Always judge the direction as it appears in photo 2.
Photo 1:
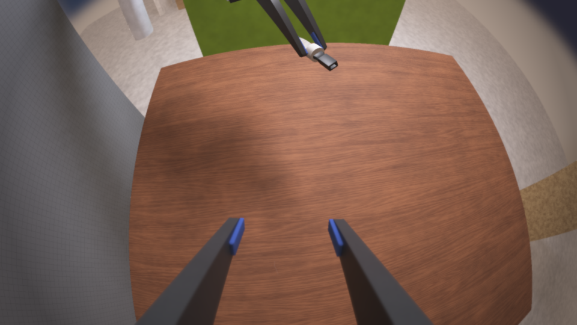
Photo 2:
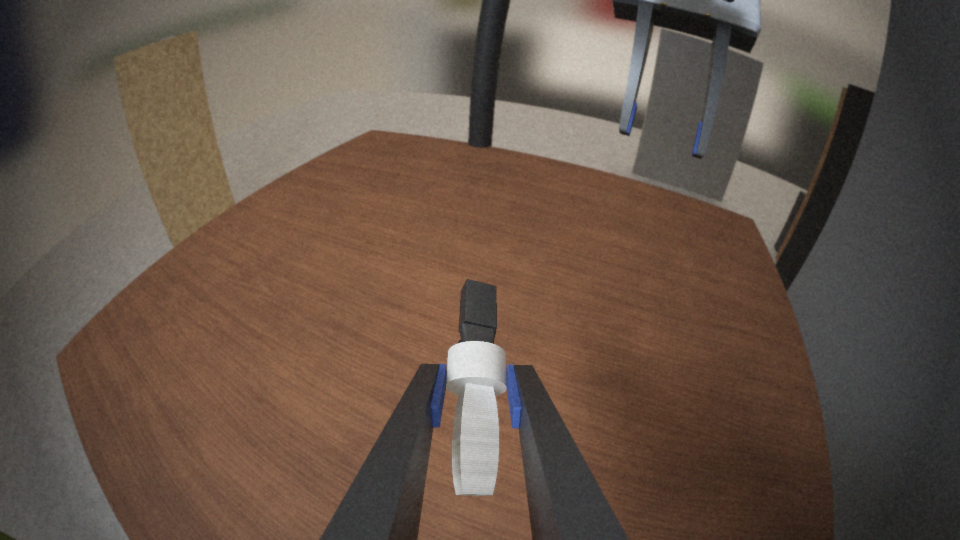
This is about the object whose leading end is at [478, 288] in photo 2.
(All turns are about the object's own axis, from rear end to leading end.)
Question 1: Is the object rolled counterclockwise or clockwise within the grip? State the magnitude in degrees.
19° clockwise
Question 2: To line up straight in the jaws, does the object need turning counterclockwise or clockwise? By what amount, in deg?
19° counterclockwise
